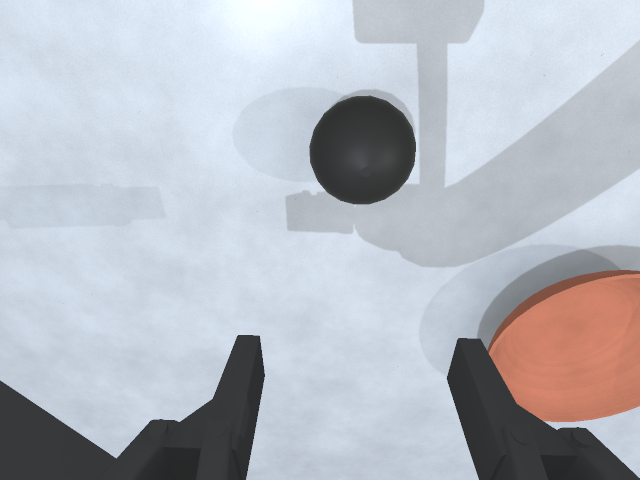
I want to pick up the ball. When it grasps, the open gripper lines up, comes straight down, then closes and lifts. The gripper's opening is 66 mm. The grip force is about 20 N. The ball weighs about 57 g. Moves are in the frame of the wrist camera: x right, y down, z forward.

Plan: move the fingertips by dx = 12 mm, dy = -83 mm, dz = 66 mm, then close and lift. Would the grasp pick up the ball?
Yes

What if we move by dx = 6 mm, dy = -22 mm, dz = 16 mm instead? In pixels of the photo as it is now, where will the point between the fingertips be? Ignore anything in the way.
(367, 288)

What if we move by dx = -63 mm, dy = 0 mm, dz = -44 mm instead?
(104, 418)
